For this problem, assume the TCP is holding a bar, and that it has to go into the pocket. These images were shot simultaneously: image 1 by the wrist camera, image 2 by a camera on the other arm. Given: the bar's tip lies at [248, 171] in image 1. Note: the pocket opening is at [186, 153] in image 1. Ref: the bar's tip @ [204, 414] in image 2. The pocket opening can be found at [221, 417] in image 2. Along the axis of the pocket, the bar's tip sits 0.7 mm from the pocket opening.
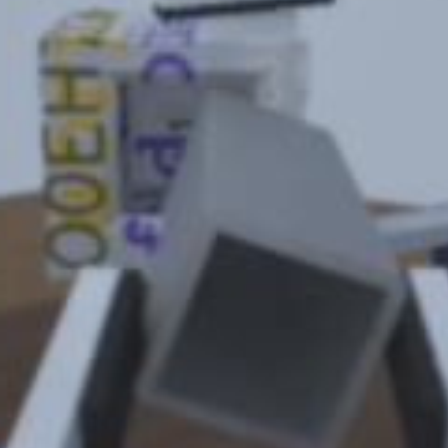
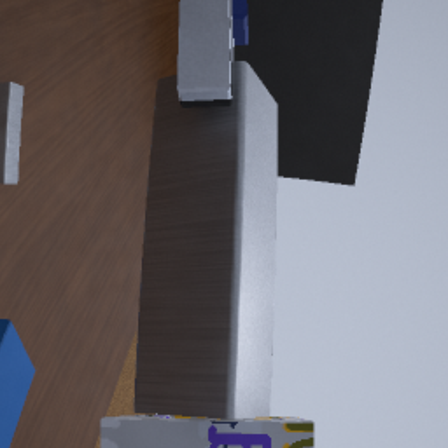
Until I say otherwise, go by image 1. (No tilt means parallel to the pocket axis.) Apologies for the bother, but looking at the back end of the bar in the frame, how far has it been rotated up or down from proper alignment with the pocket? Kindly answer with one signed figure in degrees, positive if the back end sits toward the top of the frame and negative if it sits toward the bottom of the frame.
+2°
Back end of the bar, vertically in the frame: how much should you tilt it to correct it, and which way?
2°, down
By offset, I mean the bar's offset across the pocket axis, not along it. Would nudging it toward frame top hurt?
No
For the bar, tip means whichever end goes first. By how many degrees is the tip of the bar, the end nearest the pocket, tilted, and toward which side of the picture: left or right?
2° to the left
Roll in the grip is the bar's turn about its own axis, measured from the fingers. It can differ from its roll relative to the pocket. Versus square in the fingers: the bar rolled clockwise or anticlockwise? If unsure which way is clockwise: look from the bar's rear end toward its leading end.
Clockwise
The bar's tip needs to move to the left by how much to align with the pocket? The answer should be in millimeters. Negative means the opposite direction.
9
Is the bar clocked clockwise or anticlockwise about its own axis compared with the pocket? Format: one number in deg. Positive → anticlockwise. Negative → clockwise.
-21
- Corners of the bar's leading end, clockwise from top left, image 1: [209, 85], [336, 133], [286, 254], [161, 209]
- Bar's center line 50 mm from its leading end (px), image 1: [262, 281]
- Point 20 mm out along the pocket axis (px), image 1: [178, 190]
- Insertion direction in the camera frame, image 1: [-0.02, -0.11, 0.99]
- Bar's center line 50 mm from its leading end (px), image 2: [215, 164]
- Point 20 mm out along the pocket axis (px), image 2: [222, 321]
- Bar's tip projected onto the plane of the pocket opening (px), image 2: [204, 418]
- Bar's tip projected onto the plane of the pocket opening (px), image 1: [248, 170]
